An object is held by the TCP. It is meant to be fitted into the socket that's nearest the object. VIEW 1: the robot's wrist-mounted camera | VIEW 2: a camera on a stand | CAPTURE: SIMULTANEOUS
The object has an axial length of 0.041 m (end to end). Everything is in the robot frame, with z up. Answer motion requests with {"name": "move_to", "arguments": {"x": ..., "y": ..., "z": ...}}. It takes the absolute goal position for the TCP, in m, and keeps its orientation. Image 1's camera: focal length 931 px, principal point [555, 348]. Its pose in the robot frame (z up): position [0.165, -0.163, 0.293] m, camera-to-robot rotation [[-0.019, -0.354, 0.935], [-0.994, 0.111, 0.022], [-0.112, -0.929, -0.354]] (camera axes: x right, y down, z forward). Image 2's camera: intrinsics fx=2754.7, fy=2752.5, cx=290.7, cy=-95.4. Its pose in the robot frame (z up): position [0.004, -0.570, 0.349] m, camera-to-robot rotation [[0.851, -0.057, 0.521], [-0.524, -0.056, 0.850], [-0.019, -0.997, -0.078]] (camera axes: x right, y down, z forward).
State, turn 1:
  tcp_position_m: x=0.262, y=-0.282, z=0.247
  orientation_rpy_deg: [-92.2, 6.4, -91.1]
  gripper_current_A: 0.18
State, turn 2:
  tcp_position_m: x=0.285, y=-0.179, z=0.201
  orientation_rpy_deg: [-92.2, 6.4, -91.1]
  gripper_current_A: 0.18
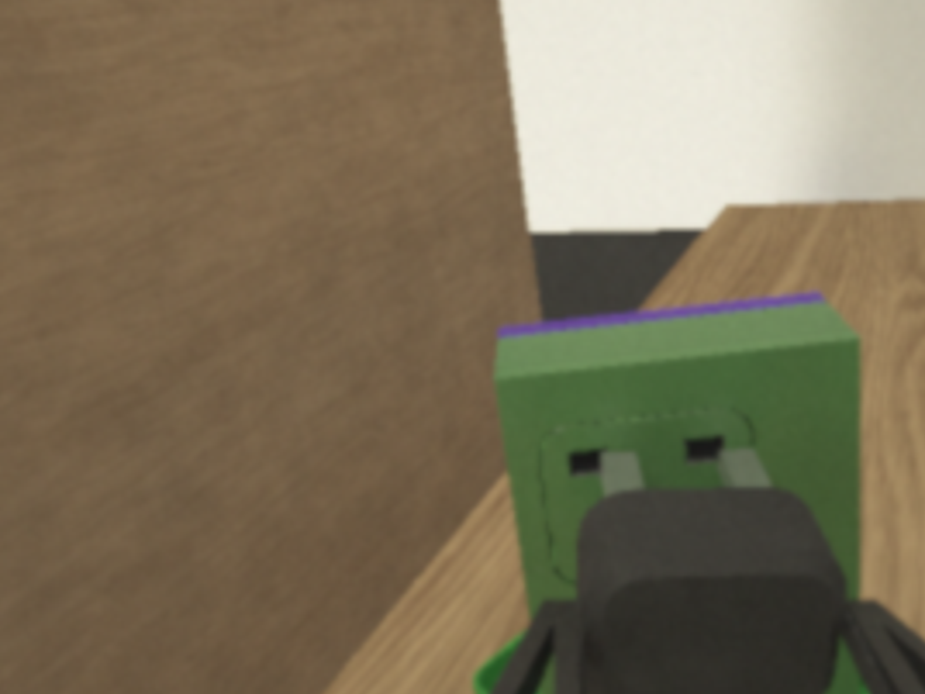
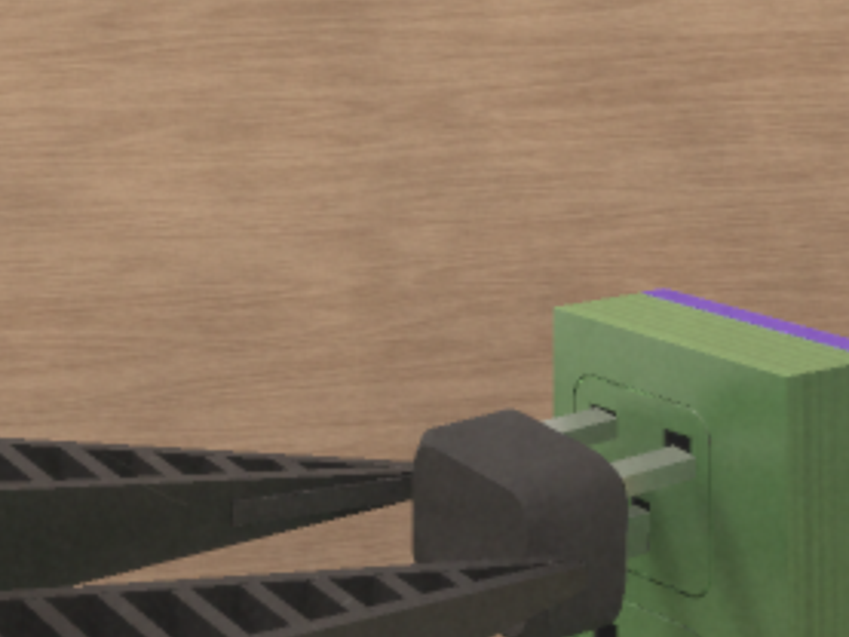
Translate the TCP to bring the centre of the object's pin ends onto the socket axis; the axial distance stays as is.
{"name": "move_to", "arguments": {"x": 0.285, "y": -0.175, "z": 0.201}}
